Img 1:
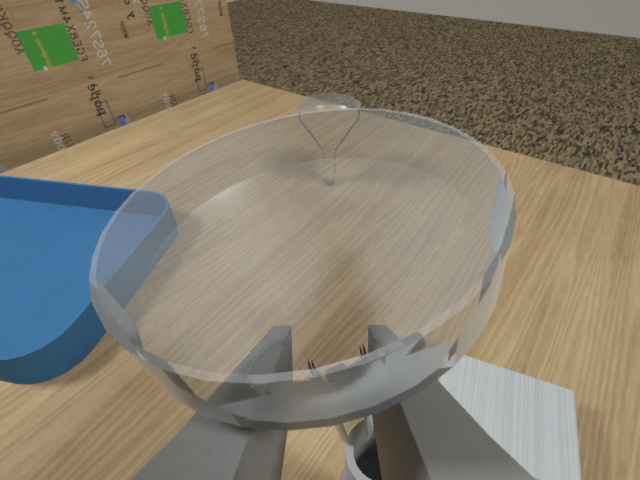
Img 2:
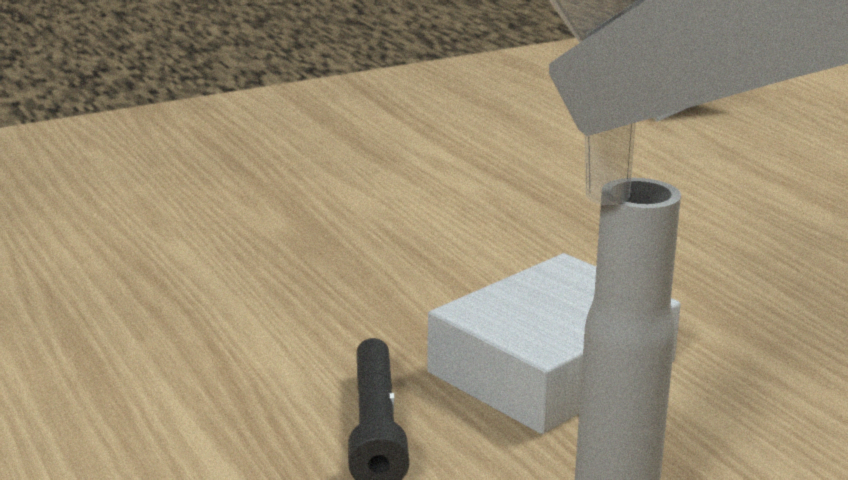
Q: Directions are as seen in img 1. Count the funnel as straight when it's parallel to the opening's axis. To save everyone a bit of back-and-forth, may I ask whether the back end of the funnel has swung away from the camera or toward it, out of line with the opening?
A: Toward
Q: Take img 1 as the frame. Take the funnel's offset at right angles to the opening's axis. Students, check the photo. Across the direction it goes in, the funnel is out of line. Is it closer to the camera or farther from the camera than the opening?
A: Farther
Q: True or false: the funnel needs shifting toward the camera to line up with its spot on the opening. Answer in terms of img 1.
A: True
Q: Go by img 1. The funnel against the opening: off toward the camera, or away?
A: away
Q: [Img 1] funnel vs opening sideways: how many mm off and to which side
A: 7.7 mm, left
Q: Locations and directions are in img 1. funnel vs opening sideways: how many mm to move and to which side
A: 7.7 mm, right
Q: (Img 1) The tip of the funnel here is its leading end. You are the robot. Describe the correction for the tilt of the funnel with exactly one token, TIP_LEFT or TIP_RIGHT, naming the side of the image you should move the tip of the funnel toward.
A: TIP_LEFT
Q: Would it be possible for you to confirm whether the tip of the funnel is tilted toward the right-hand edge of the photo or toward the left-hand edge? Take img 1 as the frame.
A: It is tilted toward the right-hand edge.
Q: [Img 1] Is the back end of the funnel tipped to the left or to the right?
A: left
